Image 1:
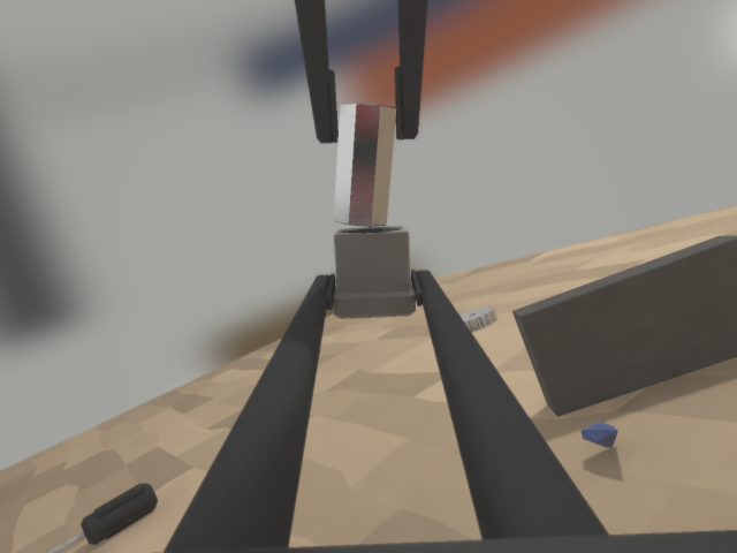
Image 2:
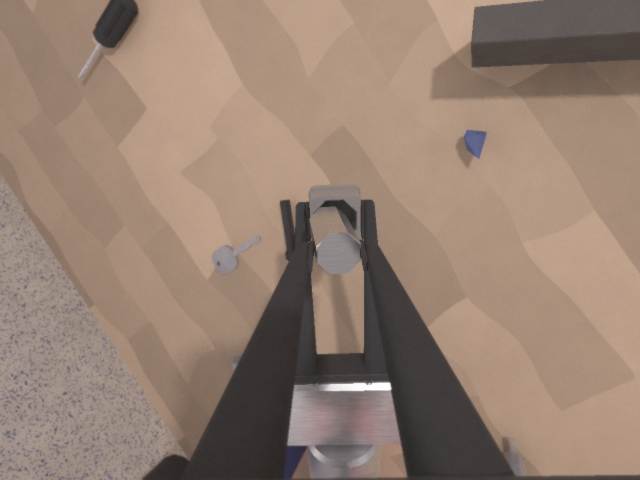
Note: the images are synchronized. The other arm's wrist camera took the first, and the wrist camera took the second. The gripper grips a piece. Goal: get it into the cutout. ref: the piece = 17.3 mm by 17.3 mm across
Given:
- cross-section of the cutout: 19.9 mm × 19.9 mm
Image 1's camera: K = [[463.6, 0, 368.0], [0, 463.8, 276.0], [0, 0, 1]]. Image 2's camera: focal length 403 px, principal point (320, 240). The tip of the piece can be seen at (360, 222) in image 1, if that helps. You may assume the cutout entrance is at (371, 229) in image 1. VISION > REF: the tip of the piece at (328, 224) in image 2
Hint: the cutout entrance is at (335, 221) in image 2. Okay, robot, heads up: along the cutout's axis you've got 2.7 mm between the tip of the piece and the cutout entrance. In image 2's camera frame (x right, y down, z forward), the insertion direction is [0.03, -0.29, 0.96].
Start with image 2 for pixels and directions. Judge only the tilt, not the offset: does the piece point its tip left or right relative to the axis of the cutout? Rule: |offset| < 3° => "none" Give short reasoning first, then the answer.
Tip at (328, 224)
30 mm back along its center line: (336, 248)
If it were straight, that would be at (327, 243)
The difference has a component of 9.4 px right
At about 2.52 px/mm, that's 9.4 / 2.52 = 3.7 mm
Its tail end leans asin(3.7 / 30) = 7° that way, so its tip points left
Final answer: Left
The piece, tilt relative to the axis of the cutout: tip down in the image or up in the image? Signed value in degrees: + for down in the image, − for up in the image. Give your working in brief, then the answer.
Tip at (328, 224)
30 mm back along its center line: (336, 248)
If it were straight, that would be at (327, 243)
The difference has a component of 4.3 px down in the image
At about 2.4 px/mm, that's 4.3 / 2.4 = 1.8 mm
Its tail end leans asin(1.8 / 30) = 3° that way, so its tip points up in the image
Final answer: -3
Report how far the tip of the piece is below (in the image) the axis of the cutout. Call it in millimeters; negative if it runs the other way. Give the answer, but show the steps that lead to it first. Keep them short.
Tip at (328, 224), cutout at (335, 221)
Gap along the axis ≈ 2.7 mm
Pushed straight in, it lands at (328, 223)
Its miss has a component of 1.7 px down in the image
Scale that way ≈ 2.05 px/mm
Offset = 1.7 / 2.05 = 0.8 mm
Final answer: 0.8
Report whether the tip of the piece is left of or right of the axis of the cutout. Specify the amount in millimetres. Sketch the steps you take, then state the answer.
Tip at (328, 224), cutout at (335, 221)
Gap along the axis ≈ 2.7 mm
Pushed straight in, it lands at (328, 223)
Its miss has a component of 7.3 px left
Scale that way ≈ 2.12 px/mm
Offset = 7.3 / 2.12 = 3.4 mm
Final answer: Left, 3.4 mm
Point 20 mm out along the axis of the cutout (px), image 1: (368, 168)
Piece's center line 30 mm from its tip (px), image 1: (366, 127)
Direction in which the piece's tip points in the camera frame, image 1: [-0.08, 0.96, 0.25]
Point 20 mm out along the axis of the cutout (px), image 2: (335, 233)
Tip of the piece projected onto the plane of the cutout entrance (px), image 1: (360, 230)
